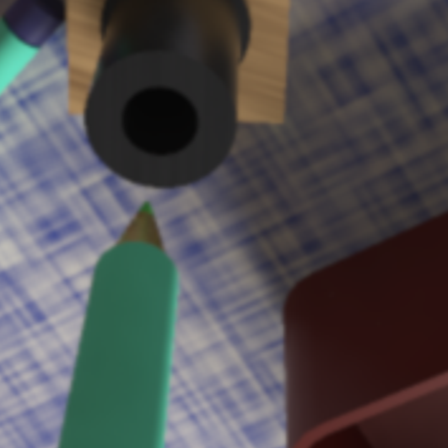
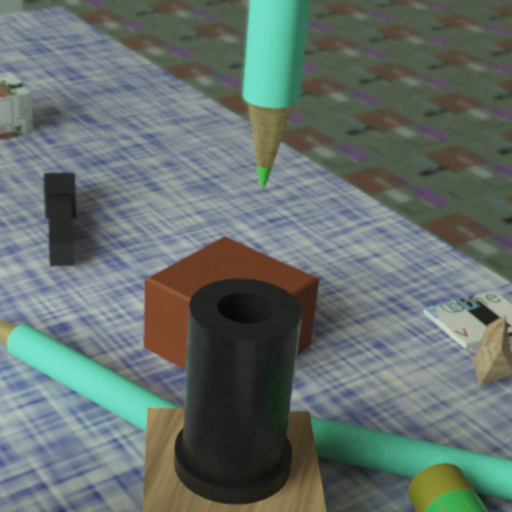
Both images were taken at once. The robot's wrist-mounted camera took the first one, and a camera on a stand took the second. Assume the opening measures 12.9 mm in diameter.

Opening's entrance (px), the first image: (159, 121)
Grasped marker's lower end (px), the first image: (146, 204)
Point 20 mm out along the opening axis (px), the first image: (150, 178)
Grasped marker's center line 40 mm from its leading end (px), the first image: (121, 376)
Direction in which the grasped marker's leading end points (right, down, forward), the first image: [0.13, -0.37, 0.92]
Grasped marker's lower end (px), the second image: (262, 185)
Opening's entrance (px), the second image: (245, 307)
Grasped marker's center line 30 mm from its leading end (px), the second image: (276, 43)
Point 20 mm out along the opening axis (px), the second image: (252, 229)
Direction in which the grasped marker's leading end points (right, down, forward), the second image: [-0.05, 0.81, 0.59]
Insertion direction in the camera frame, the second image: [-0.05, 0.81, 0.58]
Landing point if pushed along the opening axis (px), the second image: (251, 308)
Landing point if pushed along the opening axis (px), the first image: (161, 113)
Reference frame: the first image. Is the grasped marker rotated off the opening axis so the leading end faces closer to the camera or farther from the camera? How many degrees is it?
0 deg
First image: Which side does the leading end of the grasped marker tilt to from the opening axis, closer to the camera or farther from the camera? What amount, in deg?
0 deg
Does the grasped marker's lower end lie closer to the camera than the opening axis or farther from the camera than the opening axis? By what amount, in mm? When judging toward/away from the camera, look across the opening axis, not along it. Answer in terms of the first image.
Closer, 1.4 mm
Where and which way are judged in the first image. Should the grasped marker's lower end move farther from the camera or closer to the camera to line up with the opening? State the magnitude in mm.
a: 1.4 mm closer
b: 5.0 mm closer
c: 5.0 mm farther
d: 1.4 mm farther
d
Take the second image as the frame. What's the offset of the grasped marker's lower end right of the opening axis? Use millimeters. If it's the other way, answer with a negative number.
1.4
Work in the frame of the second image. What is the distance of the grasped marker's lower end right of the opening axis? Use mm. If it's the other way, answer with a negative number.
1.4
